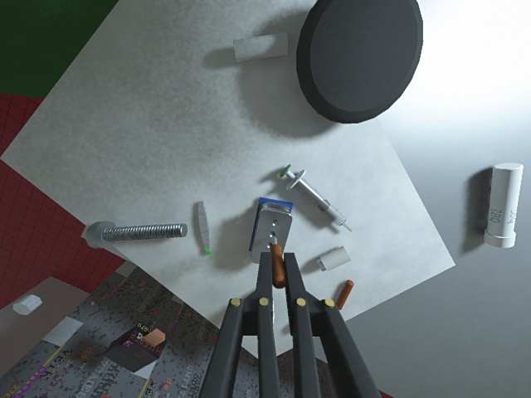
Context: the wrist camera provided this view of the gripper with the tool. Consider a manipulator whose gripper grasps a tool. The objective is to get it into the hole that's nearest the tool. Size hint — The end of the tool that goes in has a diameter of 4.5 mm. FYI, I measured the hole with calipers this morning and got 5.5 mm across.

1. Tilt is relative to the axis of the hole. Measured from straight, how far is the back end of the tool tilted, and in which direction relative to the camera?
7.8°, toward the camera
